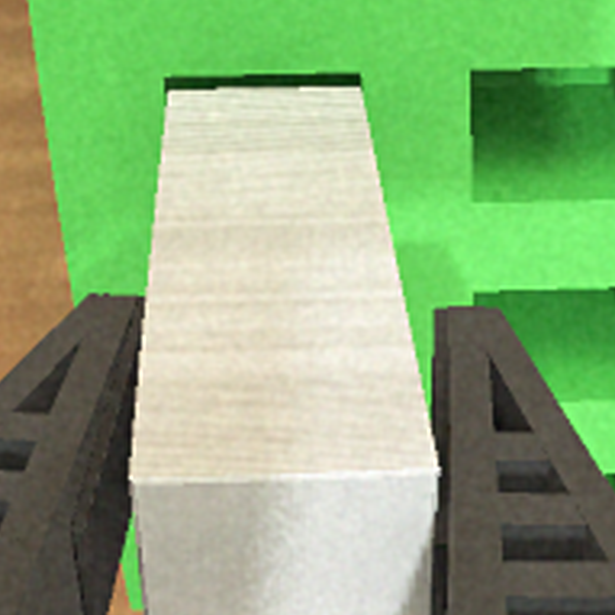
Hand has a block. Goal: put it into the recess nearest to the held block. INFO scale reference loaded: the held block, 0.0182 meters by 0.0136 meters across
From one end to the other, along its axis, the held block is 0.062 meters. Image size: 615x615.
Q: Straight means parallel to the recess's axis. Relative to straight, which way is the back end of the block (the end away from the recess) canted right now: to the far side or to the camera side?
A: Camera side
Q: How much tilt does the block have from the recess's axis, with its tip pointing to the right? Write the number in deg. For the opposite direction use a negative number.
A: -6
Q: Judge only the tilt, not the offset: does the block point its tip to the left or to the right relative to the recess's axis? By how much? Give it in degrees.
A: 6 degrees left
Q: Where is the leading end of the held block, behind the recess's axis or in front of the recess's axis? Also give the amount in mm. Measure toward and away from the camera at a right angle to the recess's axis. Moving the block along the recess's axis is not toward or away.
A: 0.3 mm behind
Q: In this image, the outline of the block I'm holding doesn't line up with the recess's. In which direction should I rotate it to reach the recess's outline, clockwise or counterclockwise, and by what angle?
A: Counterclockwise, 3°.
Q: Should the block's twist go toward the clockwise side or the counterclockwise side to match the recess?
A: counterclockwise
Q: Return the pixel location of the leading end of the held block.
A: (265, 153)
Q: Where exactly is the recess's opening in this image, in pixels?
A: (266, 142)
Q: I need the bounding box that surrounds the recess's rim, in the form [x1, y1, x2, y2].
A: [163, 72, 368, 208]
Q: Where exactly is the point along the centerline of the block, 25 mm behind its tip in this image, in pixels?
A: (271, 278)
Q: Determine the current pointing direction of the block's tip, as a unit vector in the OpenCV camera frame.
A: [-0.12, -0.35, 0.93]
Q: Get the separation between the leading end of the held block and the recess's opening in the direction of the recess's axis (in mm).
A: 1.6
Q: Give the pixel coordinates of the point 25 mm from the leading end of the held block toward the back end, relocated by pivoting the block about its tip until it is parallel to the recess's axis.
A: (235, 293)
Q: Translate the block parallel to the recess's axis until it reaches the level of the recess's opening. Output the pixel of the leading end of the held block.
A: (267, 145)
